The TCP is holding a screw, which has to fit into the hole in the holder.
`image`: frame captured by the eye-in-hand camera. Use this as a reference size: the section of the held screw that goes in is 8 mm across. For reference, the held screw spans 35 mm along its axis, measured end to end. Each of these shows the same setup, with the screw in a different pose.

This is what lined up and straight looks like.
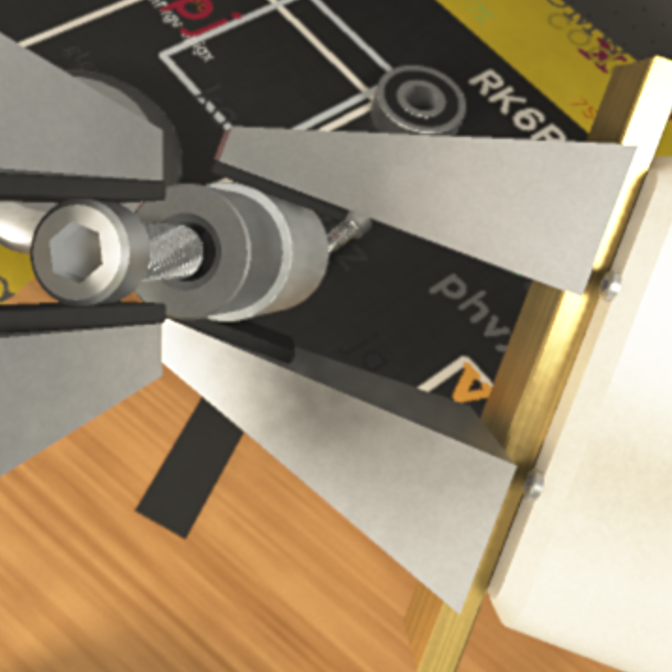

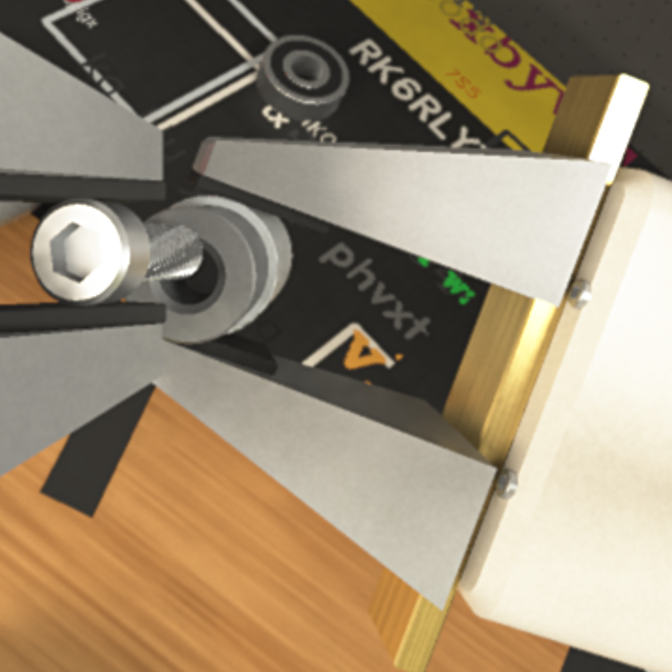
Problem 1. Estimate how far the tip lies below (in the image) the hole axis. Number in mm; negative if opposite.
-3.5
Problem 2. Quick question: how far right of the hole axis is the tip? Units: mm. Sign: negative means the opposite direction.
-1.1
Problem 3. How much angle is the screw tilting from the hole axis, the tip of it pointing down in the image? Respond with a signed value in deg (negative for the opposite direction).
3
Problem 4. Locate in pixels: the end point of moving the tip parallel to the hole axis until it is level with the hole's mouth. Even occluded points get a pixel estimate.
[179, 251]
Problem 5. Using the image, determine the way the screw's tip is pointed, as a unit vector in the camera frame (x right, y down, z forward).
[0.29, 0.07, 0.96]
